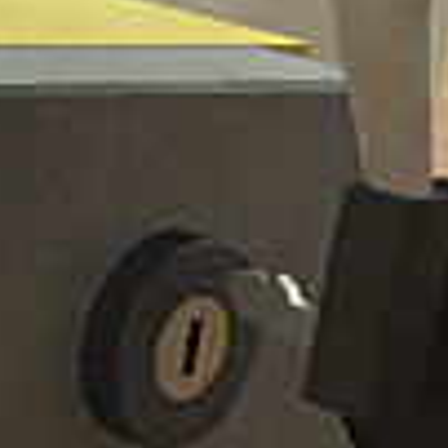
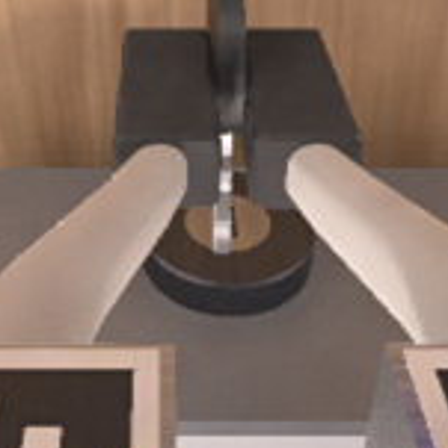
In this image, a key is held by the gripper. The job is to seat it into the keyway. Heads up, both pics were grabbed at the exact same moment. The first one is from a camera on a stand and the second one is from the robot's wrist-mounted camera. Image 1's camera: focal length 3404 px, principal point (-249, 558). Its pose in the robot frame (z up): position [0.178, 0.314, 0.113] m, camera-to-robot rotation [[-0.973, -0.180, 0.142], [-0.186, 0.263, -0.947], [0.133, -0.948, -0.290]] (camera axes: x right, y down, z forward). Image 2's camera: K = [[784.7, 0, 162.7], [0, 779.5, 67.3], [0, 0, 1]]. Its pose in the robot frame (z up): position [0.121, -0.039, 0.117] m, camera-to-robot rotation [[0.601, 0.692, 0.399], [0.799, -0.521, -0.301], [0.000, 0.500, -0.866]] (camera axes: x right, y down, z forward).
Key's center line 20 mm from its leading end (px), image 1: (363, 349)
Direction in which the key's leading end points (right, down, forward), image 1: [-0.65, -0.45, 0.61]
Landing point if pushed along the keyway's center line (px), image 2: (220, 266)
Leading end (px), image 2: (221, 250)
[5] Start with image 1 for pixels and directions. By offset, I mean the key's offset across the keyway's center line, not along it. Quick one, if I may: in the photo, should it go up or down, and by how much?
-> Down, 9 mm
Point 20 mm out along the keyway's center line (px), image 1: (325, 394)
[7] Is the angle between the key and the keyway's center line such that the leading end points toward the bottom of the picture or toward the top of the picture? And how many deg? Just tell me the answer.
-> Up, 8.8°
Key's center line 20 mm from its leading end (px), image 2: (222, 115)
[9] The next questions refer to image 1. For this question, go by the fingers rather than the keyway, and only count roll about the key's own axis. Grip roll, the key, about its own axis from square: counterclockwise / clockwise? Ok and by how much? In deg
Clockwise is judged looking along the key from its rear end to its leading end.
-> Clockwise, 0.1°
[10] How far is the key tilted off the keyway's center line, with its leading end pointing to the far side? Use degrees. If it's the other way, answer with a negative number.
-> -3.4
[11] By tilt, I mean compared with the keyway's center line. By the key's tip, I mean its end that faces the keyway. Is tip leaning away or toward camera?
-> toward
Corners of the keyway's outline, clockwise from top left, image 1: (190, 320), (203, 319), (193, 375), (180, 376)
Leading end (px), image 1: (233, 278)
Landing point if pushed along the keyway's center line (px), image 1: (213, 272)
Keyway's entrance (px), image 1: (191, 348)
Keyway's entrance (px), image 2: (227, 221)
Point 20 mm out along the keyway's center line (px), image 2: (233, 108)
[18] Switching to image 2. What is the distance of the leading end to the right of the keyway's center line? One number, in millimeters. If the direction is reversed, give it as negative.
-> -1
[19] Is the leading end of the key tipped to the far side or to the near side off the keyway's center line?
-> Near side
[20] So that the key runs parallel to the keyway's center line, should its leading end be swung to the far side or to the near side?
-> Far side
